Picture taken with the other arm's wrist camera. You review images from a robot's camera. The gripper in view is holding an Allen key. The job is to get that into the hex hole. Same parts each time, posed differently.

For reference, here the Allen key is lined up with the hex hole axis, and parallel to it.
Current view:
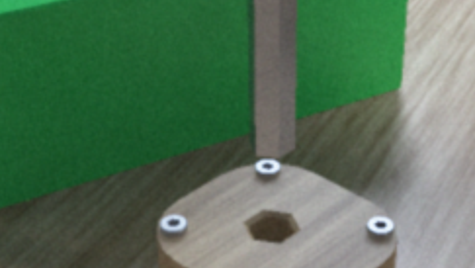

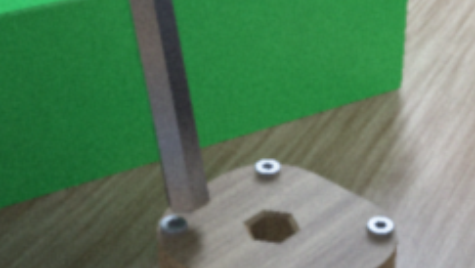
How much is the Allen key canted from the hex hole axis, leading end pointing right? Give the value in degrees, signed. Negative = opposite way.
8
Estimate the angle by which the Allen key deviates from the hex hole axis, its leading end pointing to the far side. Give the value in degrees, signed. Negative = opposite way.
-13
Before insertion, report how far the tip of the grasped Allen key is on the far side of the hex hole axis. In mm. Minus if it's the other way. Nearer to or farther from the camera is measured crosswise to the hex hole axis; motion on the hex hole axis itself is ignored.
1.7
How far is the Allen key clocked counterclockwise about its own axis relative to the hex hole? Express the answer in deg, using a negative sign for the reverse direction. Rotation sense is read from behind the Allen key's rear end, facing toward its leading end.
0
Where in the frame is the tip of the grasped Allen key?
[189, 205]
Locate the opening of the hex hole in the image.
[271, 226]

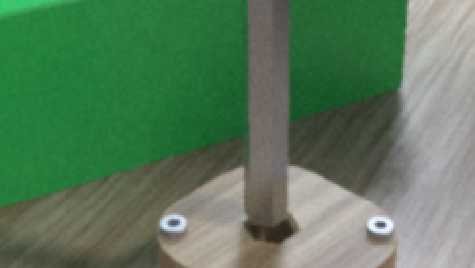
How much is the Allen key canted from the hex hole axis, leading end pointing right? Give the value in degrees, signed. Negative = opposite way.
0
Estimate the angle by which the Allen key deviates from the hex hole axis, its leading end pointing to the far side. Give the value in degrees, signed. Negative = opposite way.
-2
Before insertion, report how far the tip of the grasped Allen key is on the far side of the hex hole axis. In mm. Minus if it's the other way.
1.6
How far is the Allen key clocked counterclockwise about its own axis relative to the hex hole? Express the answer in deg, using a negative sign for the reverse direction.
0
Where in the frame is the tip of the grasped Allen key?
[266, 217]
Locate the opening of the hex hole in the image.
[271, 226]

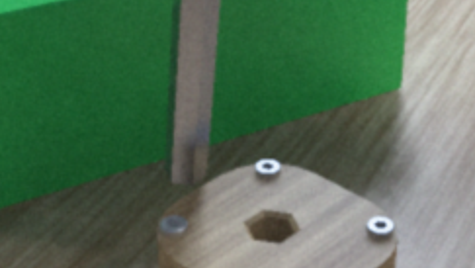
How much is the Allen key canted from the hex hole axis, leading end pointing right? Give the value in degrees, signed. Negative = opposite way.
-5
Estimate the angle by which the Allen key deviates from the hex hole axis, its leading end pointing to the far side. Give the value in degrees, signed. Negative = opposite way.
5
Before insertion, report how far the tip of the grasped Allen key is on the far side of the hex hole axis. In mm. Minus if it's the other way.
15.4
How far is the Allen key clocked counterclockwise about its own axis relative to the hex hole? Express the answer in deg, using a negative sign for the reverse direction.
6
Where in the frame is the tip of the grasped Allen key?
[185, 174]
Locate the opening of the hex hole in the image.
[271, 226]

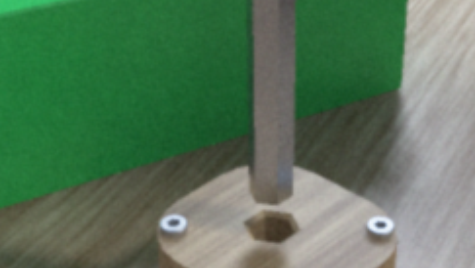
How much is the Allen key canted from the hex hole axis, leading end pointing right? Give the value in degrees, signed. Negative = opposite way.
0
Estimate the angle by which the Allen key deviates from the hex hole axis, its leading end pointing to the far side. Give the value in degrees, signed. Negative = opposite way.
0
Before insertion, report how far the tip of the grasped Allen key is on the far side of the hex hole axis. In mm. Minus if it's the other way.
0.1
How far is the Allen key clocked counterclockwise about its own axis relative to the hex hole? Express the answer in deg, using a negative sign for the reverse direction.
0
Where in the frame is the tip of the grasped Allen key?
[271, 194]
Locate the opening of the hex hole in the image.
[271, 226]

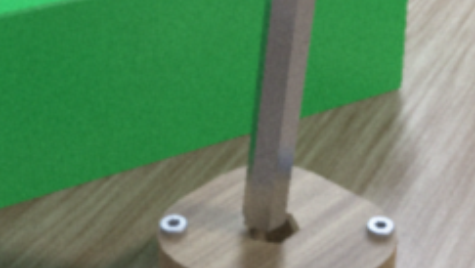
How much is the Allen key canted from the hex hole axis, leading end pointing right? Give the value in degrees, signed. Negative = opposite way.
-6
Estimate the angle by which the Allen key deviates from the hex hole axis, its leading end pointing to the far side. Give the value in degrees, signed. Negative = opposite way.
3
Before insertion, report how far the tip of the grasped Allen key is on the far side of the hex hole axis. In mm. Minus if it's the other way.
-0.1
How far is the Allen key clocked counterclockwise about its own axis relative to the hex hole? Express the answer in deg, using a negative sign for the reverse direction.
-4
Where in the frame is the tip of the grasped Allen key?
[263, 219]
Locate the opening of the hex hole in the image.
[271, 226]

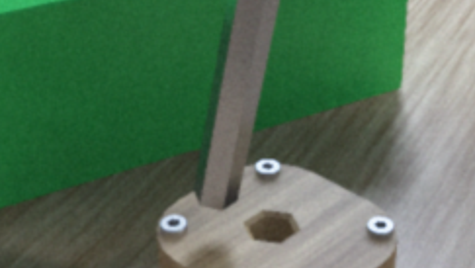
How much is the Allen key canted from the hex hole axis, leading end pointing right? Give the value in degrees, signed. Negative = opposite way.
-10
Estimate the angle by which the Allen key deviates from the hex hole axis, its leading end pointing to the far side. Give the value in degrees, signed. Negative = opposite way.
4
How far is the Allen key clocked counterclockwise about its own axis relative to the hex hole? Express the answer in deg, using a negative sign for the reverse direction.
3
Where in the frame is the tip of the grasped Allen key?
[215, 198]
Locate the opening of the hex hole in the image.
[271, 226]

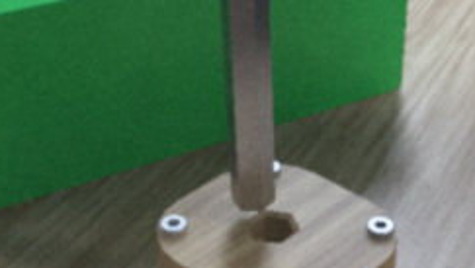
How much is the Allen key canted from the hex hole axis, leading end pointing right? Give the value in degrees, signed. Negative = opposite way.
2
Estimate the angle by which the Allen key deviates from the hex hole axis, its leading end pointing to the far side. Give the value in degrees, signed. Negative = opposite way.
0
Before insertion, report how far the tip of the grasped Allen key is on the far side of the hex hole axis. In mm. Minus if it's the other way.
3.1
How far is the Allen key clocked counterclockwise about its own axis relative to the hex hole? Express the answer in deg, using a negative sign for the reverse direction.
7
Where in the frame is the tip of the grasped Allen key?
[253, 201]
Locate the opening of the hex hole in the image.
[271, 226]
